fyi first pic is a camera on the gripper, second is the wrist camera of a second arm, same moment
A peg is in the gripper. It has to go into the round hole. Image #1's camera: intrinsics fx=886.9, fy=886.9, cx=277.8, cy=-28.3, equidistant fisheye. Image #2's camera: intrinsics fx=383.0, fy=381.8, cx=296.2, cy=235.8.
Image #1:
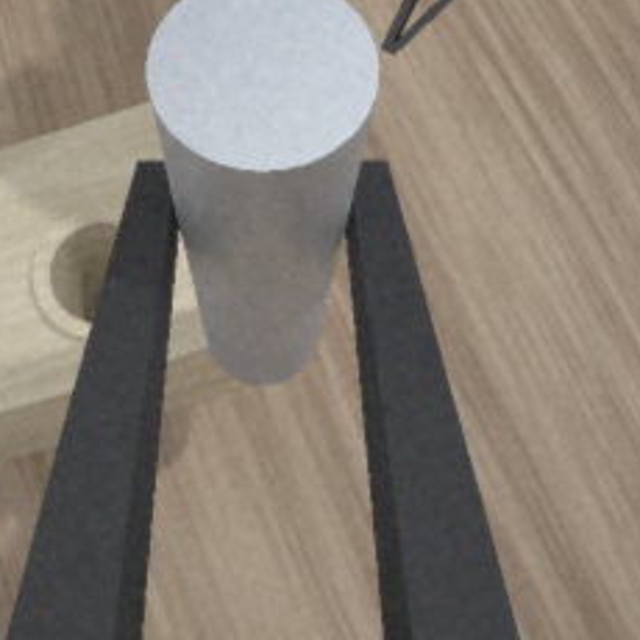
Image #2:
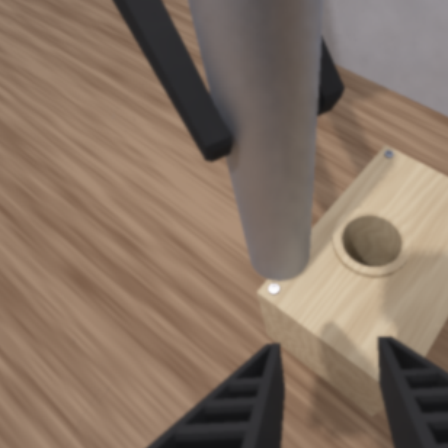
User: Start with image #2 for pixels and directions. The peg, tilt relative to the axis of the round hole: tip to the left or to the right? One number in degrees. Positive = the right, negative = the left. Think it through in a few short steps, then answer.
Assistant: Tip at [279, 253]
50 mm back along its center line: [273, 185]
If it were straight, that would be at [273, 185]
The difference has a component of 0.0 px to the right
At about 2.88 px/mm, that's 0.0 / 2.88 = 0.0 mm
Its tail end leans asin(0.0 / 50) = 0° that way
Answer: 0
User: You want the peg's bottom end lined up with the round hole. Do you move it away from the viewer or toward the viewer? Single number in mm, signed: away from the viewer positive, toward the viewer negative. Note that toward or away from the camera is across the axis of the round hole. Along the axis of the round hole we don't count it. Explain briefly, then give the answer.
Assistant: Image #2: tip at [279, 253], round hole at [372, 239]
Image #1: tip at [262, 332], round hole at [102, 271]
Let g be the gap along the axis, d the offset away from image #2's camera, and s the offset to the right in image #2
s ≈ -41.5 mm
In image #2 it looks -19.0 mm out along the axis: 0.53 g + 0.83 d + 0.18 s = -19.0
In image #1 it looks 27.6 mm across the axis (right is positive): -0.94 d - 0.34 s = 27.6
Solving: g = 0.7 mm, d = -14.4 mm
Answer: 14.4
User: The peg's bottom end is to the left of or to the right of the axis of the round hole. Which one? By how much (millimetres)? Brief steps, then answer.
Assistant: Tip at [279, 253], round hole at [372, 239]
Gap along the axis ≈ 1.1 mm
Pushed straight in, it lands at [279, 254]
Its miss has a component of 89.7 px to the left
Scale that way ≈ 2.16 px/mm
Offset = 89.7 / 2.16 = 41.5 mm
Answer: 41.5 mm left
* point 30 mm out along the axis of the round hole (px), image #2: [384, 201]
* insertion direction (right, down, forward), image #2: [0.00, 0.51, 0.86]
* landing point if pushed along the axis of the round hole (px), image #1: [262, 333]
